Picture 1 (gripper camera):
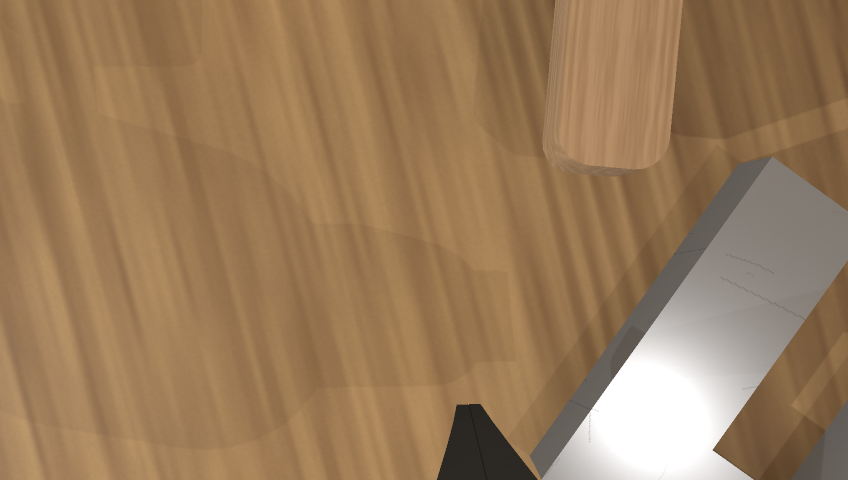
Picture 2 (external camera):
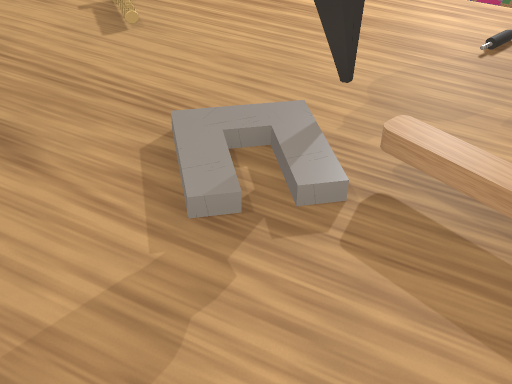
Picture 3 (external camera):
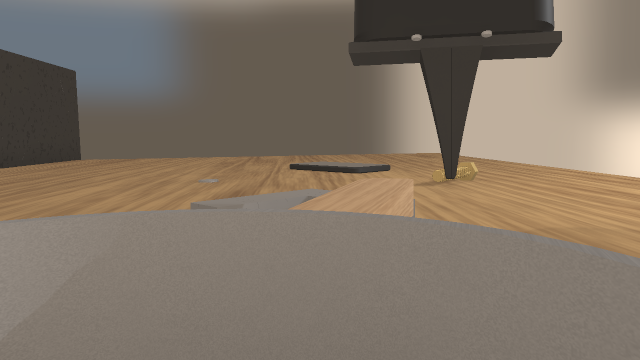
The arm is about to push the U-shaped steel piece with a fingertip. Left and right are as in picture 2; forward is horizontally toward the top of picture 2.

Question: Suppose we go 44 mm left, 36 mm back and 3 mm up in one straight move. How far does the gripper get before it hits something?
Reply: All the way
